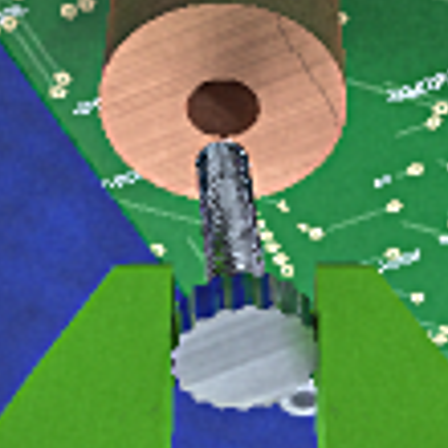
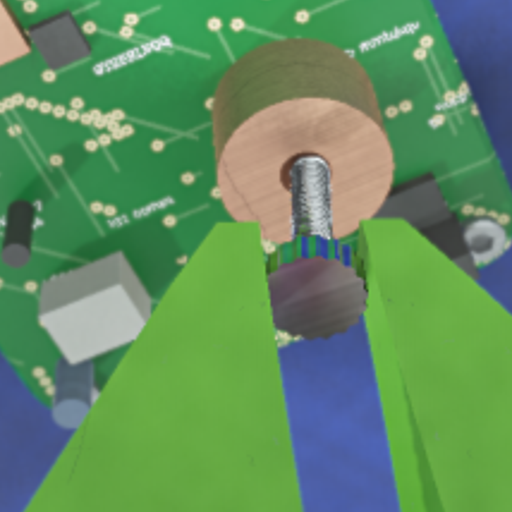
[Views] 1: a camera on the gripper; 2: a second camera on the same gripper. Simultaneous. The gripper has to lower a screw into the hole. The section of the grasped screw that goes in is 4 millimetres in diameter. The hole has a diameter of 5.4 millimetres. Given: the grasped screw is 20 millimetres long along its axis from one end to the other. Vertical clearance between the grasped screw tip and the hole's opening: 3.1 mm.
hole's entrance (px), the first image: (223, 108)
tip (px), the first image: (222, 159)
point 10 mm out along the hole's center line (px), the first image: (221, 200)
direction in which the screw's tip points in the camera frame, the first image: [-0.09, -0.72, 0.69]
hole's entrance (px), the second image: (305, 174)
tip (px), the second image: (310, 172)
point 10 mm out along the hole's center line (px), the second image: (316, 230)
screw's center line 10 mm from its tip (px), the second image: (312, 232)
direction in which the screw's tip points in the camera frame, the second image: [0.02, -0.53, 0.85]
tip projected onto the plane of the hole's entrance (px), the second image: (307, 155)
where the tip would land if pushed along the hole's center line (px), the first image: (222, 132)

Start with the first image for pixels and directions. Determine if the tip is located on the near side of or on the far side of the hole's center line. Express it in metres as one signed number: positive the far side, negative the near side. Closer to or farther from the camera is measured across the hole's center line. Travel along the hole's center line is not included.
0.0022

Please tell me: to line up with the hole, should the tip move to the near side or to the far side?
near side

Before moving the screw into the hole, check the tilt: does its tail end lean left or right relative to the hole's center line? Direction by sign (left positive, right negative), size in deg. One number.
-5

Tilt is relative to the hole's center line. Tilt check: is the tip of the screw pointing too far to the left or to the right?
left
